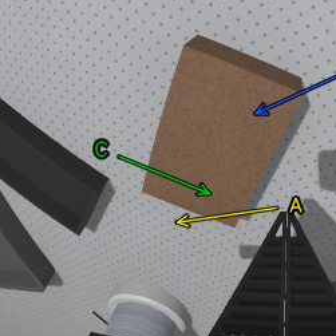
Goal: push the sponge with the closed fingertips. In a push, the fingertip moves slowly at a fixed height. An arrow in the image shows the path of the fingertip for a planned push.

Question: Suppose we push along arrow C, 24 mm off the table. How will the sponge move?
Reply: It slides, and turns counterclockwise by about 35° (seen from above).
